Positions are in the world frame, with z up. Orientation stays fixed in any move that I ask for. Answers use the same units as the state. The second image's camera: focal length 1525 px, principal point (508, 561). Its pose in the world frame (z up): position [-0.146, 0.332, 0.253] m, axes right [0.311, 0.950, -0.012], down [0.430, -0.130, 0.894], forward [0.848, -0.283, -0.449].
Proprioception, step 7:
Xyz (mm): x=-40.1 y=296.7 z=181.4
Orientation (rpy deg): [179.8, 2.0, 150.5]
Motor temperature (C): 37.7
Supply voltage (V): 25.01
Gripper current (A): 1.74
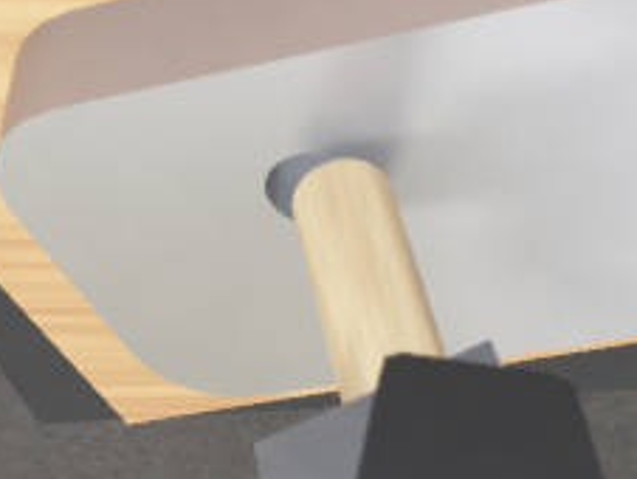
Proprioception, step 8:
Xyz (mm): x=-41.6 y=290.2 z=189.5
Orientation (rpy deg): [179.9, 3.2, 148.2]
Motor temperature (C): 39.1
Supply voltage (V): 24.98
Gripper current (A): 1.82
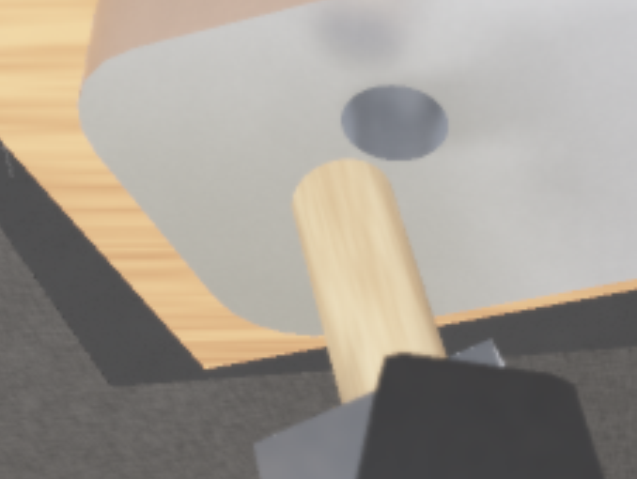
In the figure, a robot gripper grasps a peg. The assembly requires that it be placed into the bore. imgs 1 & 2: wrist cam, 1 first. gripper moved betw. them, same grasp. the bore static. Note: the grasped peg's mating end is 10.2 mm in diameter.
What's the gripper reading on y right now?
290.2
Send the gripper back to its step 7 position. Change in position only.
x=1.5 y=6.5 z=-8.1
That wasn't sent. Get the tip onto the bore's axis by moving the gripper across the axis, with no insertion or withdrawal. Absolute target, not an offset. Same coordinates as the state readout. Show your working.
Now at x=-41.6 y=290.2 z=189.5
Move by x=2.8 y=4.2 z=0.0
x: -41.6 + 2.8 = -38.8
y: 290.2 + 4.2 = 294.4
z: 189.5 + 0.0 = 189.5
Answer: x=-38.8 y=294.4 z=189.5
